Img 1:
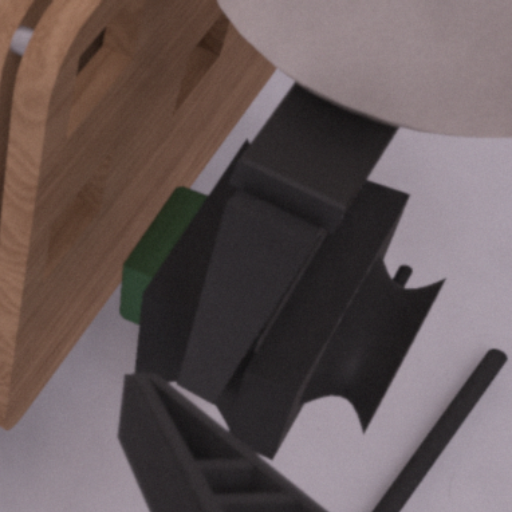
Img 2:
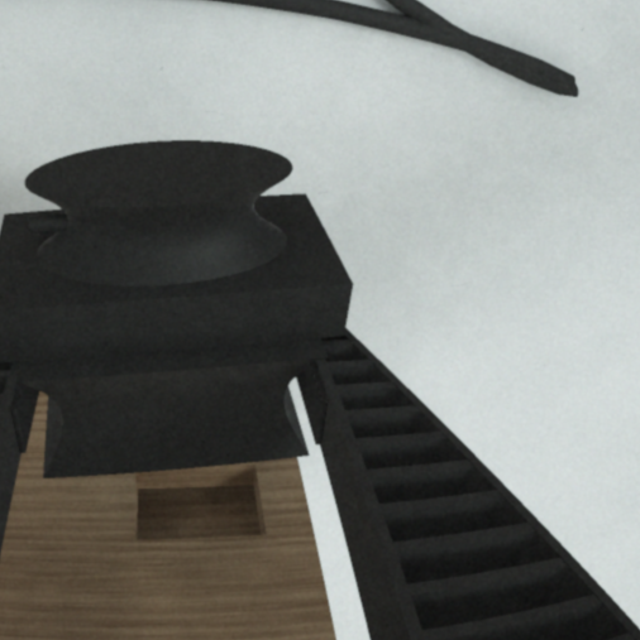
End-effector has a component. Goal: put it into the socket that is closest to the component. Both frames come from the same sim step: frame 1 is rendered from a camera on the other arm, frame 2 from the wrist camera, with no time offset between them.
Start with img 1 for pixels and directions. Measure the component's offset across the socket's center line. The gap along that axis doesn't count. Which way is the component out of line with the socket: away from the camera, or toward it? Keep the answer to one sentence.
It is out of line away from the camera.
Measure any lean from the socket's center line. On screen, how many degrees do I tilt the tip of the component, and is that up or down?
4°, up
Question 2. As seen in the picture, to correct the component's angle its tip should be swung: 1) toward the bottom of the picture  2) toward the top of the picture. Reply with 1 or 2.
2
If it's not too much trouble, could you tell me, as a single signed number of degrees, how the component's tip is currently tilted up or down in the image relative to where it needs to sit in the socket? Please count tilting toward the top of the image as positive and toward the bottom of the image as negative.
-4°
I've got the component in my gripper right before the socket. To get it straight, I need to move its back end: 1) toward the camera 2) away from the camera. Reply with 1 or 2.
2
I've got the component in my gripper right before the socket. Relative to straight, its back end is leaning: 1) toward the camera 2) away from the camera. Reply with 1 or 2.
1
